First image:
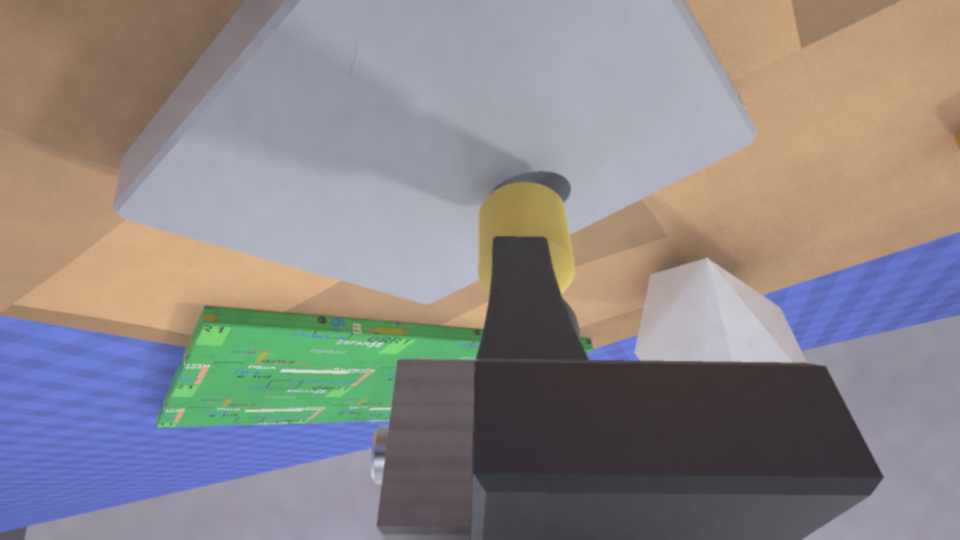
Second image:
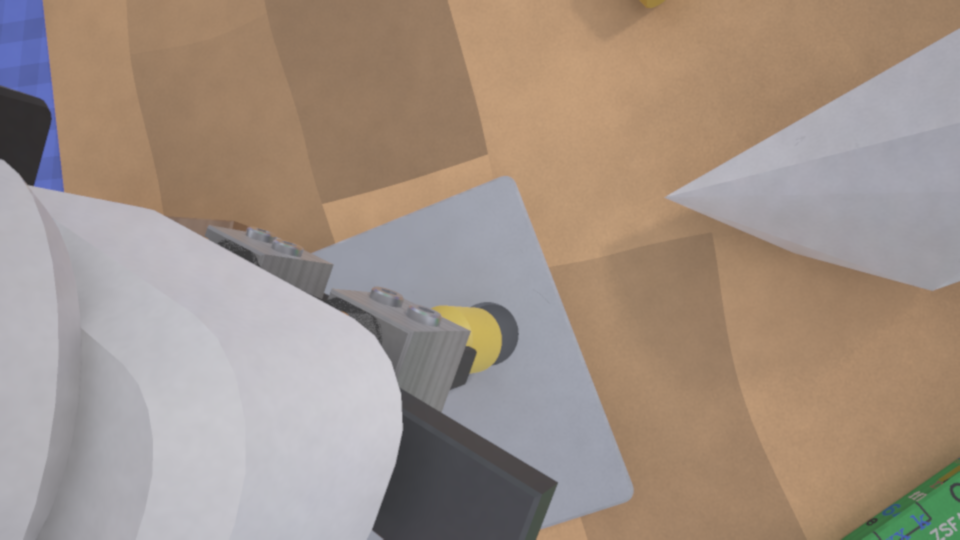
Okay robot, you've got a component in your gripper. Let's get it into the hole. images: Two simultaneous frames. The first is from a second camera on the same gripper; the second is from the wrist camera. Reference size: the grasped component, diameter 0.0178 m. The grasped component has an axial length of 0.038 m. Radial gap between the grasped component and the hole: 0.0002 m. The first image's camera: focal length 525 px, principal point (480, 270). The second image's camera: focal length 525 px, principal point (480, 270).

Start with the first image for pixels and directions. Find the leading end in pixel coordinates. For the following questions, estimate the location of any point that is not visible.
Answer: (521, 215)

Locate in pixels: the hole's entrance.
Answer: (528, 197)

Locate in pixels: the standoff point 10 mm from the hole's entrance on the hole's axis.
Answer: (537, 237)

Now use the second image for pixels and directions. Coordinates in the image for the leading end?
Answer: (473, 339)

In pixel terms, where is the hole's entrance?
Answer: (486, 333)

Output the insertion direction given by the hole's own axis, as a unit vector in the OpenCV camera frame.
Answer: [0.17, 0.14, 0.97]

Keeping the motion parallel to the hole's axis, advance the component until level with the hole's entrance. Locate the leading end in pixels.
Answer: (477, 340)

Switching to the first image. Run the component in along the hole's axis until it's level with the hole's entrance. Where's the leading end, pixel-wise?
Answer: (517, 193)

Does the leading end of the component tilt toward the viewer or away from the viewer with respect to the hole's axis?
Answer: away

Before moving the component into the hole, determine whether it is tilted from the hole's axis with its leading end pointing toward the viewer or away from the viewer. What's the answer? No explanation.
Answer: away

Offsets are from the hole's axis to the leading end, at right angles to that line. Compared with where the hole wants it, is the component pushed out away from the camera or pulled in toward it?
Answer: Pulled in

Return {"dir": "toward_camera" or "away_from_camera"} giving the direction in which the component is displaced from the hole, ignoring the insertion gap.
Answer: {"dir": "toward_camera"}

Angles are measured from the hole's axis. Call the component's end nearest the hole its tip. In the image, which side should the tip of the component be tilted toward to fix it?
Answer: Left

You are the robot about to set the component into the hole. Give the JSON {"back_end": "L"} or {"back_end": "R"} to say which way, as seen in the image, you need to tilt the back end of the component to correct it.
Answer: {"back_end": "R"}

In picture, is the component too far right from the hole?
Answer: No

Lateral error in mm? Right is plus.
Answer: -2 mm
